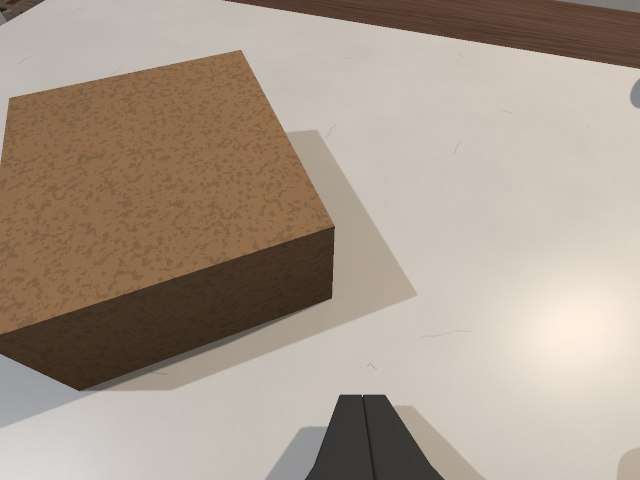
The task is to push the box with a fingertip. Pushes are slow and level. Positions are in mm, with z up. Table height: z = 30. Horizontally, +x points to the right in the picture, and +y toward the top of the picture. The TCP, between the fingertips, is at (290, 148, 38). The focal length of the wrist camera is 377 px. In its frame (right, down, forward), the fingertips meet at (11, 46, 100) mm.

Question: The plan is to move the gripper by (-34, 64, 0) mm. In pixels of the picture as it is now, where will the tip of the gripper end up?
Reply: (257, 223)

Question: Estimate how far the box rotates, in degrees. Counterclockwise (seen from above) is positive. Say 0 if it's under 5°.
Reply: 15

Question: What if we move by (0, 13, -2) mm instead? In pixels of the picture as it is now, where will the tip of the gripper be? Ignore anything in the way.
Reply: (358, 365)

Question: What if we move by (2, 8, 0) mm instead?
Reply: (366, 380)
